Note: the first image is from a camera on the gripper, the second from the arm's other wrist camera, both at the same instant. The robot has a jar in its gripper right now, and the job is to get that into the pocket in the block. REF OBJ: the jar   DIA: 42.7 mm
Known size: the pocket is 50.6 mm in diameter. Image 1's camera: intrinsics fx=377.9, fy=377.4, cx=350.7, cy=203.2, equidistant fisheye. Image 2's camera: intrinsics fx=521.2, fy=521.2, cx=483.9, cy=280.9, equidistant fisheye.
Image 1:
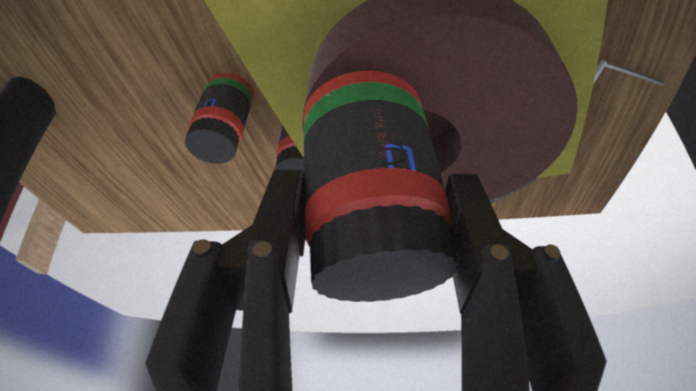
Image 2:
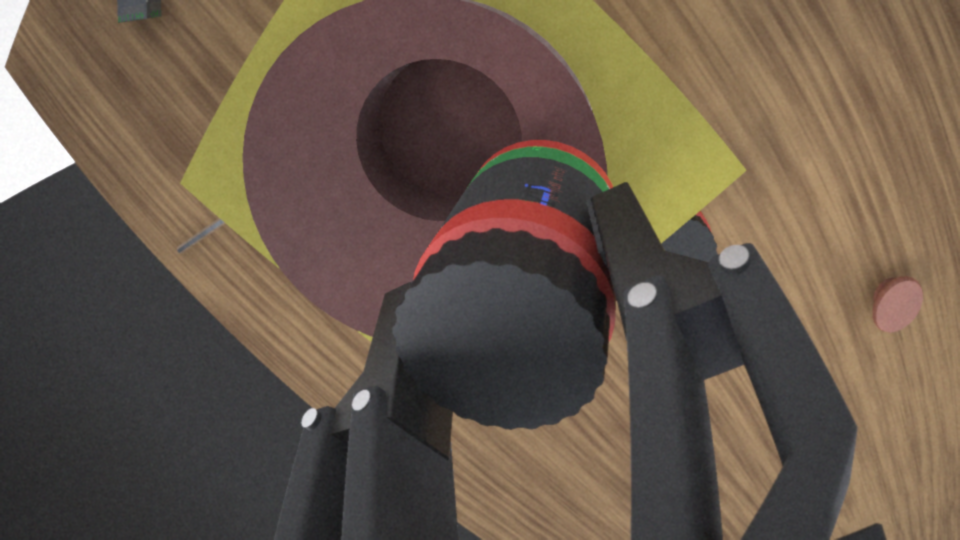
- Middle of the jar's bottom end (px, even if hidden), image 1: [362, 112]
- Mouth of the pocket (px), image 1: [405, 149]
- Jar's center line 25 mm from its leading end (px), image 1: [370, 167]
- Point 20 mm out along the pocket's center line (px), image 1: [407, 186]
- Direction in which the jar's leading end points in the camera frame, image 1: [-0.08, -0.85, 0.52]
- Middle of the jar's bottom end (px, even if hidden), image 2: [543, 209]
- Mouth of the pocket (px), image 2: [436, 143]
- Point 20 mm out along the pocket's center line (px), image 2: [420, 162]
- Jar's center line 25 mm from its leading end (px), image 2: [529, 252]
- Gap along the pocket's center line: 9 mm
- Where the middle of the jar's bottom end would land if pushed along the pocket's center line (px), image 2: [544, 198]
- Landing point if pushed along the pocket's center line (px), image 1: [363, 96]

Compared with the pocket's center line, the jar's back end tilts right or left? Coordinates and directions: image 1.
Right

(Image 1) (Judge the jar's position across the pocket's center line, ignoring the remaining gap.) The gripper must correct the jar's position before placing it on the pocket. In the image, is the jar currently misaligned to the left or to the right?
To the left

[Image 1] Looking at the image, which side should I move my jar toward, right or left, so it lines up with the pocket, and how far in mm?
Right, 17 mm

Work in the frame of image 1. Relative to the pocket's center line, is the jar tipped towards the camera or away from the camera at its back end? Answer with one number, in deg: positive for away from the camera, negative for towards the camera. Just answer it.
1

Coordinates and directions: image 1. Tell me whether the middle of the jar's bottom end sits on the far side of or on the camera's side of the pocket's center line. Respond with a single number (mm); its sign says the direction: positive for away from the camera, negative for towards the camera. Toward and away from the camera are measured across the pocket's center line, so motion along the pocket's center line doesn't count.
-32

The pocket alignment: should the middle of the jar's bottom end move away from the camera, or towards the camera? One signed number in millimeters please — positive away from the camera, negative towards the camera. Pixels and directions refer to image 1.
32

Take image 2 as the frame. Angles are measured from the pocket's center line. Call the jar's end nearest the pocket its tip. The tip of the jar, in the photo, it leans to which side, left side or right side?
right

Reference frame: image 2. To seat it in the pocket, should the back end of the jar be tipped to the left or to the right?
right
